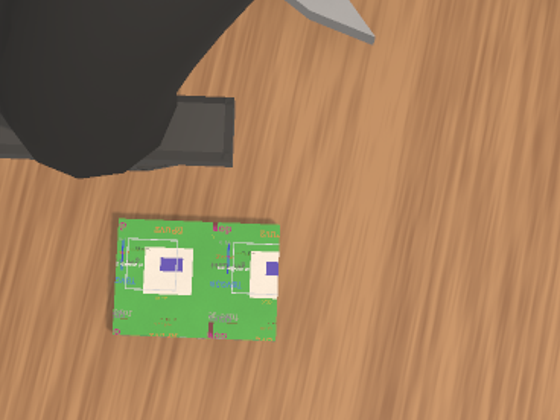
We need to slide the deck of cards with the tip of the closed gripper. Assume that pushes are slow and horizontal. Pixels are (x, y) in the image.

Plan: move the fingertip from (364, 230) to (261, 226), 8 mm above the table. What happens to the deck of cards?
It slides, and turns counterclockwise by about 10° (seen from above).
